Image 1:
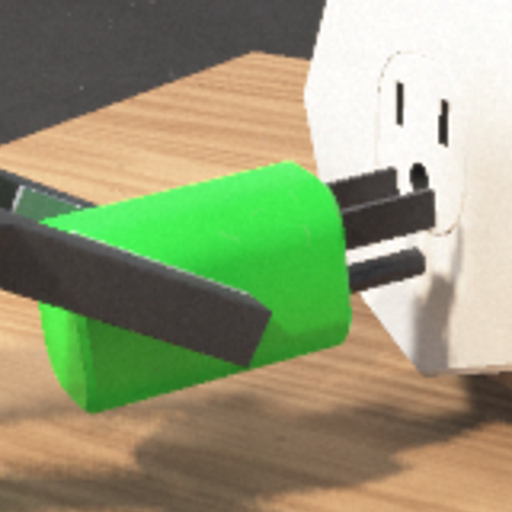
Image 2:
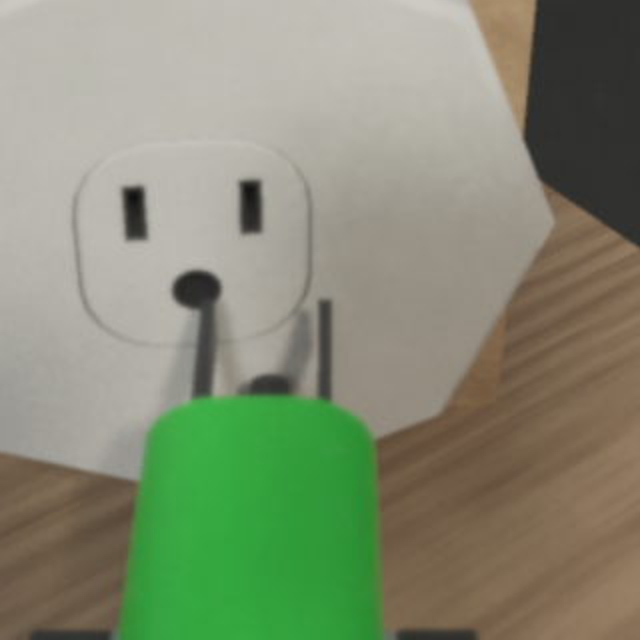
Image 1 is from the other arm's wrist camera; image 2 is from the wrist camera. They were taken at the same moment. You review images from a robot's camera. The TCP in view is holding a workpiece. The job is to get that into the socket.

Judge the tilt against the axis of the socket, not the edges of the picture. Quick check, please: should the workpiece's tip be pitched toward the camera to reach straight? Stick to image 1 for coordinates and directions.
No
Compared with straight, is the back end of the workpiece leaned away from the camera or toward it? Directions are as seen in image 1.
Away from the camera
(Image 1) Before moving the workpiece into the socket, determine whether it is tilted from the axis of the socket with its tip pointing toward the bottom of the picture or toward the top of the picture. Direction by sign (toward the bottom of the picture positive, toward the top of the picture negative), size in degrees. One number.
-3.9
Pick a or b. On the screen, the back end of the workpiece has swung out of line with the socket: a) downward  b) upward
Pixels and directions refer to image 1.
a
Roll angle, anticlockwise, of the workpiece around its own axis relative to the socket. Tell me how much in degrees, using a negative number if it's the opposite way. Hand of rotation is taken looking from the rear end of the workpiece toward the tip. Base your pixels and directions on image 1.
0.7
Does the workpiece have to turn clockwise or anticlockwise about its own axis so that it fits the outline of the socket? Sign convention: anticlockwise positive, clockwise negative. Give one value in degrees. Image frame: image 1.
-0.7
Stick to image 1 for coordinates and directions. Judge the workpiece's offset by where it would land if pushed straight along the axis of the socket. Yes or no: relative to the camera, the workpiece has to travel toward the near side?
No
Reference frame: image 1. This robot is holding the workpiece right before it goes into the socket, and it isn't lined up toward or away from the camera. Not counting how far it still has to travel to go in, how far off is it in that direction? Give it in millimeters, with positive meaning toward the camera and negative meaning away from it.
+3.5 mm
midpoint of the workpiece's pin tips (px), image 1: [418, 226]
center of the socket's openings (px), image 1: [420, 144]
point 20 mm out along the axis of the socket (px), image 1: [314, 161]
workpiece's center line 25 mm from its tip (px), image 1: [275, 263]
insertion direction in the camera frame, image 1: [0.86, -0.21, 0.47]
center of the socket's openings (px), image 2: [194, 248]
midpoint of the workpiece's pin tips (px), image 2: [268, 349]
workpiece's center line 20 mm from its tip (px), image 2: [261, 502]
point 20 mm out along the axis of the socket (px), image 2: [199, 372]
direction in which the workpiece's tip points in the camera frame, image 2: [0.00, -0.56, 0.83]
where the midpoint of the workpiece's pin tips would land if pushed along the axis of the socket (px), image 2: [265, 319]
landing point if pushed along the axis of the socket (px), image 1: [444, 221]
